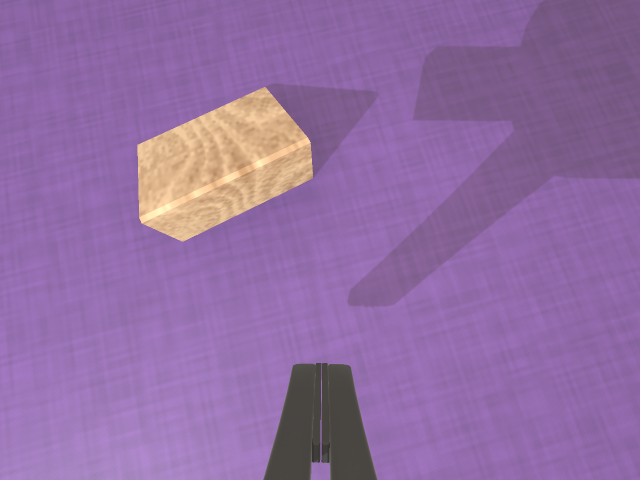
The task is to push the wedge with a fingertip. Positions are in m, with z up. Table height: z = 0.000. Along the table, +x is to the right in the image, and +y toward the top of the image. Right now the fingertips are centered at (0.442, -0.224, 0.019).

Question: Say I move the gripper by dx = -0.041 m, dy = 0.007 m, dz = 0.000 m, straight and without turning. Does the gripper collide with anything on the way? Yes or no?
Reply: No
